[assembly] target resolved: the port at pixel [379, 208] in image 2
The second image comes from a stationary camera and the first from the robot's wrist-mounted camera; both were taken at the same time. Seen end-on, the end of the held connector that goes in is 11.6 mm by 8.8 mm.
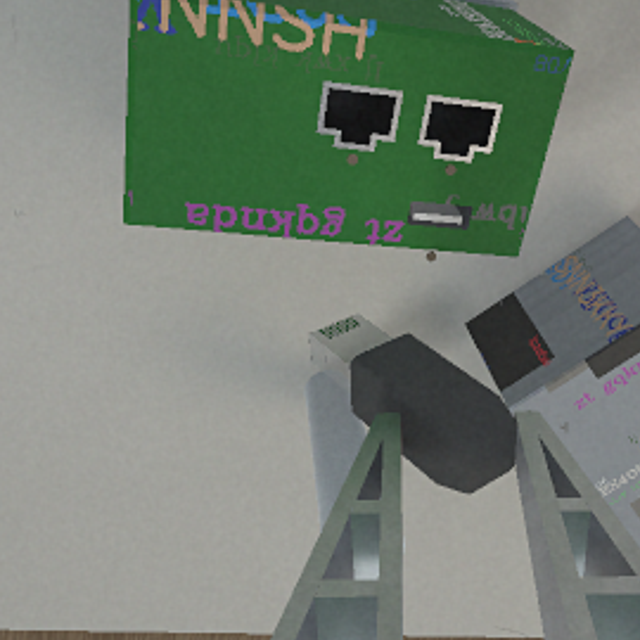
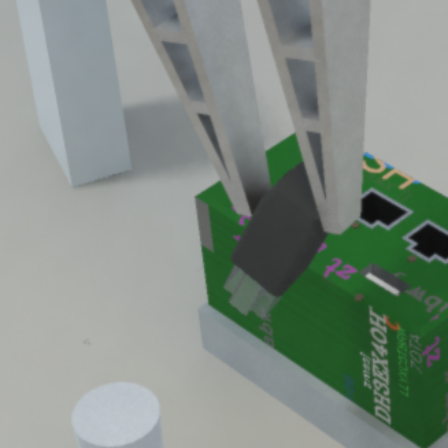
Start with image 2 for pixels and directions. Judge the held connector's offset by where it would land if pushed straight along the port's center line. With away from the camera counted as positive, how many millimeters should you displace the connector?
30.6 mm
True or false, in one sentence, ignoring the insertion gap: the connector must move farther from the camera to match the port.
True, it must move farther from the camera.
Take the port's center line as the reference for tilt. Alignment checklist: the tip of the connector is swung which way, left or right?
left
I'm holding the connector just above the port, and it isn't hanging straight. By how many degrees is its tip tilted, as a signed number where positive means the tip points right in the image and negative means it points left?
-20°
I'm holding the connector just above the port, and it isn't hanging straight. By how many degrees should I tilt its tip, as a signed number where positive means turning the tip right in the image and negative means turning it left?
20°
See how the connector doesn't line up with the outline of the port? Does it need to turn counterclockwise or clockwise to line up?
clockwise
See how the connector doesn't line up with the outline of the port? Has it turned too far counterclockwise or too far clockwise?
counterclockwise
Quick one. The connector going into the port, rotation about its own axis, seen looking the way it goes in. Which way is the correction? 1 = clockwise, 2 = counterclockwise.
1
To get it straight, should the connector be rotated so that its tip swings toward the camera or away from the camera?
Toward the camera
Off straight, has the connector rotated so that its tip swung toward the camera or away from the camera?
Away from the camera
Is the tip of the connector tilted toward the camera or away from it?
away
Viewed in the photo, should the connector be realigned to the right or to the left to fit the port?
Right
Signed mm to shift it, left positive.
-31.8 mm
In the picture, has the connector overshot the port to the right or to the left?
It has overshot to the left.
